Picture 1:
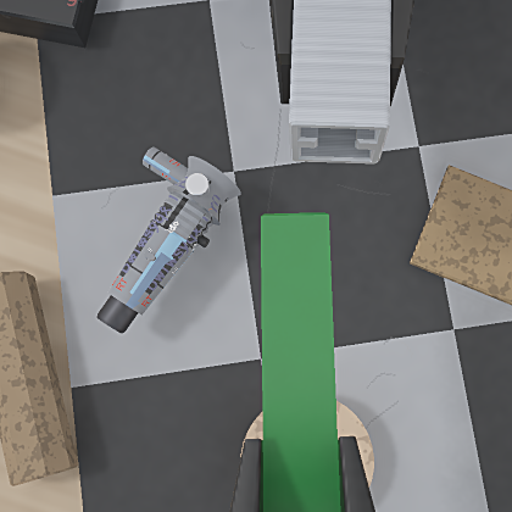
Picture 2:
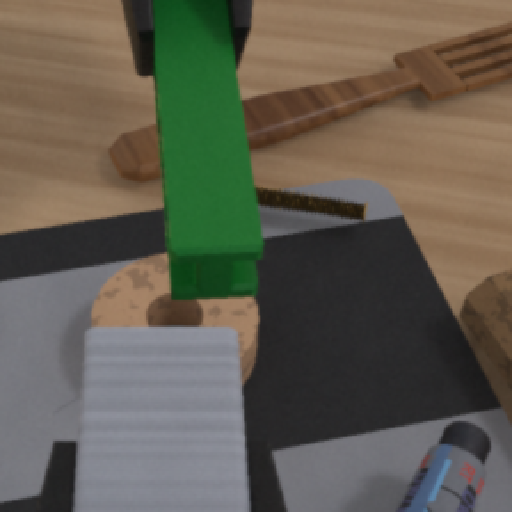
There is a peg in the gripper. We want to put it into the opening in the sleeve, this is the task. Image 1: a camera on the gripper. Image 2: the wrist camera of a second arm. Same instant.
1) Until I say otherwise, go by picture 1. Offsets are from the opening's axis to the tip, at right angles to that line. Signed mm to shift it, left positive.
-6.3 mm
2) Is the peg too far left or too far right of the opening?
left
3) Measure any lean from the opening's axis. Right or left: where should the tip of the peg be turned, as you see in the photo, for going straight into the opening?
right
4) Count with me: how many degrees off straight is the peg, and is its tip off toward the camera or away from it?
5 degrees, away from the camera.
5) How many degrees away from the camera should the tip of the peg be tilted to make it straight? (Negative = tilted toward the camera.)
-5°
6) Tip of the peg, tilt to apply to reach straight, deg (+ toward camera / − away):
5°
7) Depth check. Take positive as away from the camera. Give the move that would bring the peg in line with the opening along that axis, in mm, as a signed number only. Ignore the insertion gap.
-0.7
